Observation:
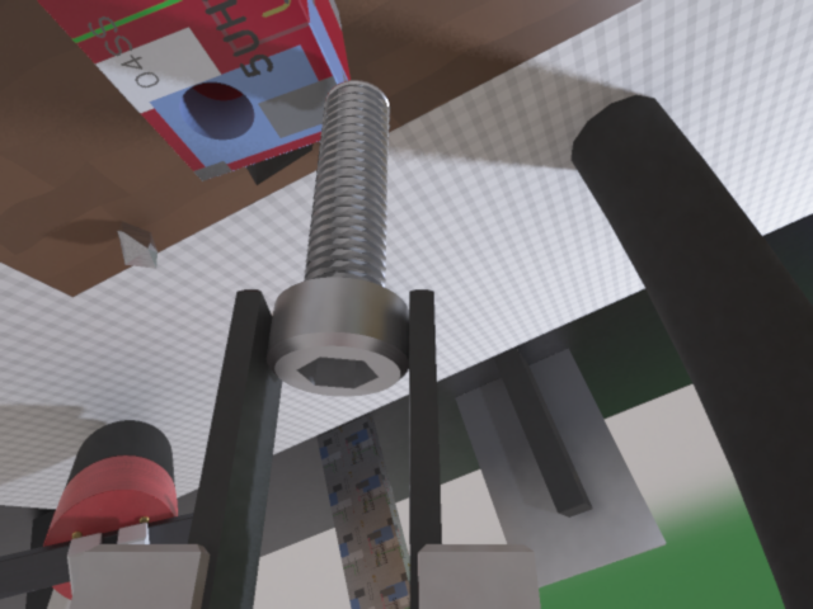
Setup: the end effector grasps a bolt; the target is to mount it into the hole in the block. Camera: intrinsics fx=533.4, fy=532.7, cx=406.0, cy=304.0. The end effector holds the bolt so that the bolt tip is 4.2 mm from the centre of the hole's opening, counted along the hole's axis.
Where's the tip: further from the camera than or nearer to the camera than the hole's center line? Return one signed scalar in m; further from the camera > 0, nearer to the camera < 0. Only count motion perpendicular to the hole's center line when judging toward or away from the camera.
-0.0046
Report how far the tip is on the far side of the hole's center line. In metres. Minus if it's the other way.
-0.0046
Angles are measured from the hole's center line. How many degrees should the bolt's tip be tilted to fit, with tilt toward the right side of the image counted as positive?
-10°
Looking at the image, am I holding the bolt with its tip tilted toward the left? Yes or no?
No
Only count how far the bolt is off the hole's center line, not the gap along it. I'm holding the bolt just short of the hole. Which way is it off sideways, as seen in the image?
Right.
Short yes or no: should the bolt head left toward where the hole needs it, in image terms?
Yes
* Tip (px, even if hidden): (357, 106)
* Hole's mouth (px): (217, 112)
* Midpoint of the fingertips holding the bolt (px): (342, 317)
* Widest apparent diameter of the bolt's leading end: 61 px
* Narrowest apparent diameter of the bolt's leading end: 49 px
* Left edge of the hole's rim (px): (180, 113)
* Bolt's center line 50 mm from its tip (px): (345, 279)
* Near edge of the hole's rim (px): (211, 81)
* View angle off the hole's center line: 40 deg
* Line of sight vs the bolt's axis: 39 deg
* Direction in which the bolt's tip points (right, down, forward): [0.00, -0.86, 0.52]
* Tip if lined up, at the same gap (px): (217, 124)
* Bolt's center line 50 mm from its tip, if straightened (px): (388, 278)
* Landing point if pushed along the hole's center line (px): (355, 95)
